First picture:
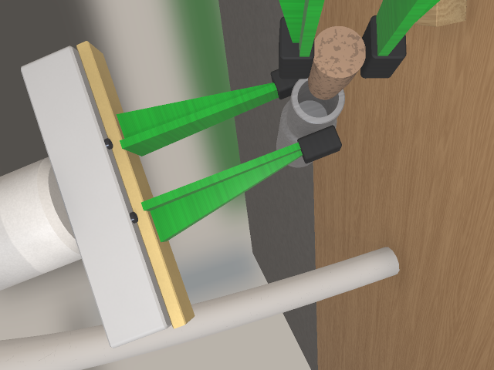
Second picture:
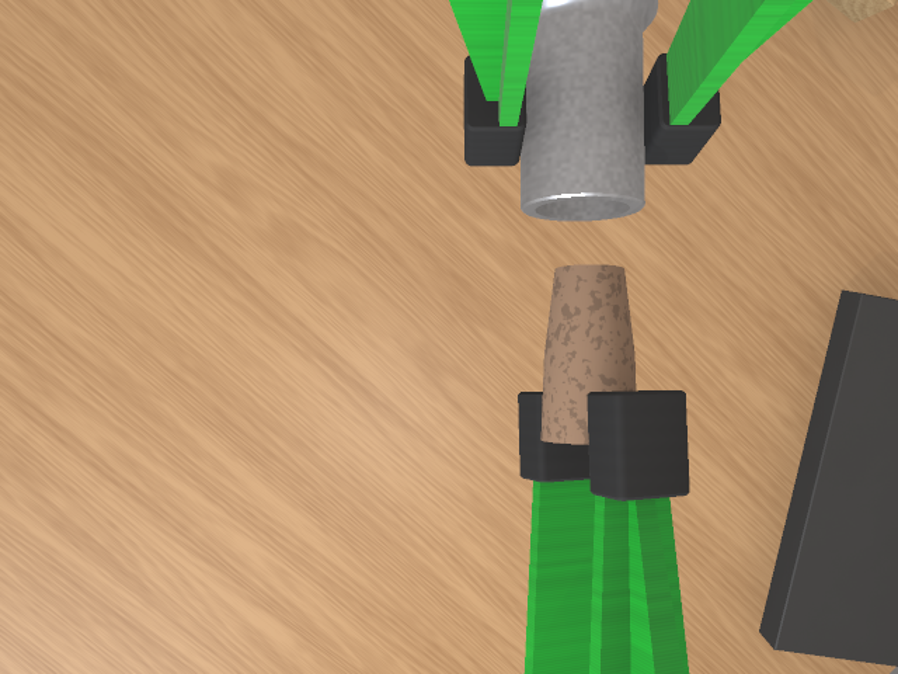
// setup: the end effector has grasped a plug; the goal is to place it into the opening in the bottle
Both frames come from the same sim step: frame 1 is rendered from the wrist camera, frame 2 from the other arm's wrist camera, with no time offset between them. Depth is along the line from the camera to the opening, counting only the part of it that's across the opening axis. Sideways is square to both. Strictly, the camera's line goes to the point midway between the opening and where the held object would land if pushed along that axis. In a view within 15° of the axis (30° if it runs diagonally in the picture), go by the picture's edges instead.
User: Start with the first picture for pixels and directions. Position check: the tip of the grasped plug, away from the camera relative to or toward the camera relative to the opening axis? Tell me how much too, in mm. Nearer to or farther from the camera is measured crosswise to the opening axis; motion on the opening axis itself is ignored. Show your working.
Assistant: The first picture: tip at [324, 84], opening at [318, 97]
The second picture: tip at [589, 269], opening at [582, 209]
Let g be the gap along the axis, d the offset away from the first picture's camera, and s the offset to the right in the first picture
s ≈ 0.1 mm
In the first picture it looks 5.4 mm out along the axis: 0.33 g + 0.95 d = 5.4
In the second picture it looks 10.4 mm out along the axis: 0.98 g + 0.17 d + 0.13 s = 10.4
Solving: g = 10.2 mm, d = 2.1 mm
So: 2.1 mm away
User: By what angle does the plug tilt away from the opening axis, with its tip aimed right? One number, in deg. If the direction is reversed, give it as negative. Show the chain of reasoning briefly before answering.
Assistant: Tip at [324, 84]
30 mm back along its center line: [338, 52]
If it were straight, that would be at [338, 51]
The difference has a component of 0.9 px right
At about 3.25 px/mm, that's 0.9 / 3.25 = 0.3 mm
Its rear end leans asin(0.3 / 30) = 1° that way, so its tip points left
So: -1
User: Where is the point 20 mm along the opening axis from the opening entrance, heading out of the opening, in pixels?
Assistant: [325, 80]
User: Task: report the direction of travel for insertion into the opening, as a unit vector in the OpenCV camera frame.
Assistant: [0.01, 0.12, 0.99]
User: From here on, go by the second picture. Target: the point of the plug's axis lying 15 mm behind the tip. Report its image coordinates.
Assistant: [589, 354]
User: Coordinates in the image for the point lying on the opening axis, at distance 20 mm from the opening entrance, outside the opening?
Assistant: [583, 323]
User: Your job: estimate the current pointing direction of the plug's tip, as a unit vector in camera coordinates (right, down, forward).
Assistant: [0.01, -1.00, 0.06]
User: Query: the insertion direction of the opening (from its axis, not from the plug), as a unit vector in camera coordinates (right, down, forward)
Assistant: [0.00, -1.00, 0.06]
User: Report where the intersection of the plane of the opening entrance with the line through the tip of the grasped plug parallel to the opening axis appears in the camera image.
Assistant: [589, 211]
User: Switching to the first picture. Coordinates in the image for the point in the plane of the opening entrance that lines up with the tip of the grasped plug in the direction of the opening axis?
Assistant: [320, 92]
